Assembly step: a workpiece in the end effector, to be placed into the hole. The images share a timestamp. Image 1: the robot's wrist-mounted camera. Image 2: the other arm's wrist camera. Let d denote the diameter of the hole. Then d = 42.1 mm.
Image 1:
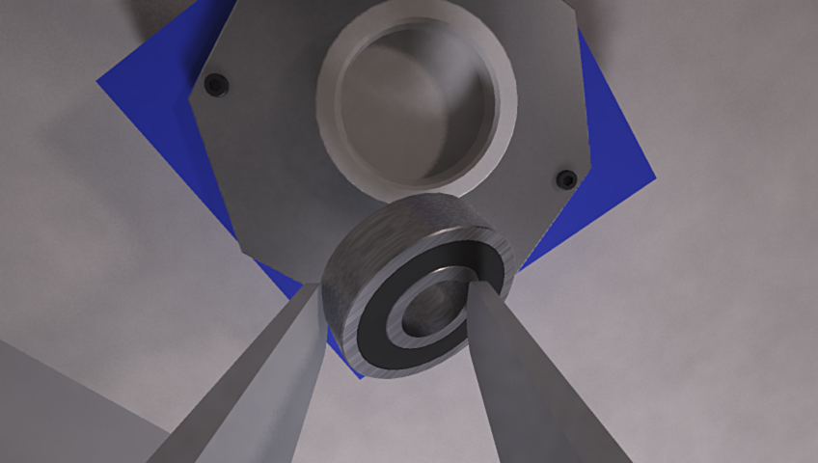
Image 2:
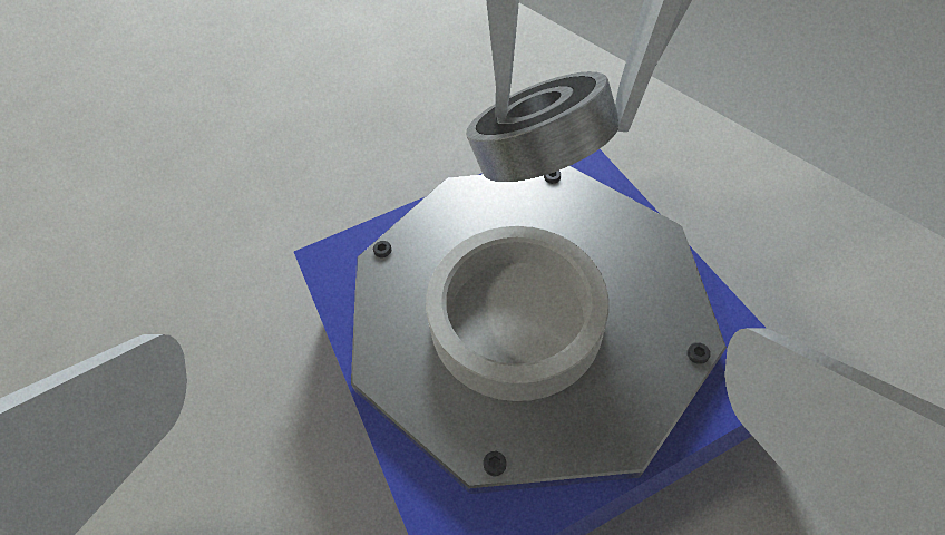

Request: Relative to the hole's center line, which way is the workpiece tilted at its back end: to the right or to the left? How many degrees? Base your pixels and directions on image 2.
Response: 21.6 degrees left
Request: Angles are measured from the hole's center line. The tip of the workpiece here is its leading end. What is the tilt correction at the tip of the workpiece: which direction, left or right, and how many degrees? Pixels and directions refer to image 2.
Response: Left, 21.6°
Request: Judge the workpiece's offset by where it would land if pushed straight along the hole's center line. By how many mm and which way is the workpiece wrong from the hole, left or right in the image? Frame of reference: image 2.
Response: 7.4 mm right
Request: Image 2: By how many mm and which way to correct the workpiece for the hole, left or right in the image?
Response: 7.4 mm left
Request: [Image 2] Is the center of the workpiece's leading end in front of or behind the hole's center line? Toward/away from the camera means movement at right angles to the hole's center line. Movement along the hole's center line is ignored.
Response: Behind
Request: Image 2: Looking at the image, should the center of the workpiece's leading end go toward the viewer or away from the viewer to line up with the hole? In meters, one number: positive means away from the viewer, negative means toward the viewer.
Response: -0.0353
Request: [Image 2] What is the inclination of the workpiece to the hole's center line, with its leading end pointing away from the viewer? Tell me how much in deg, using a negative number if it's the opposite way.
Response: -22.9
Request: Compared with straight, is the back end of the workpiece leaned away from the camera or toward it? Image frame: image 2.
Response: Away from the camera
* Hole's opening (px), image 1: (418, 108)
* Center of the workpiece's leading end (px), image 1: (407, 272)
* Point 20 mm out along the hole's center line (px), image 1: (429, 109)
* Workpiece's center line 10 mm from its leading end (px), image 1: (429, 301)
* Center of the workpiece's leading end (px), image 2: (548, 145)
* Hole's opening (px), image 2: (516, 296)
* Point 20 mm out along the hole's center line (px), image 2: (516, 257)
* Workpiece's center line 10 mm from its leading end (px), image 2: (537, 113)
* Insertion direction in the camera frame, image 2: [0.06, 0.56, 0.83]
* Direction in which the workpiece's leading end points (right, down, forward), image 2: [0.38, 0.80, 0.47]
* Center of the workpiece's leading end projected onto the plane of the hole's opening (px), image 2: (544, 206)
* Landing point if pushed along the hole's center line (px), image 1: (398, 237)
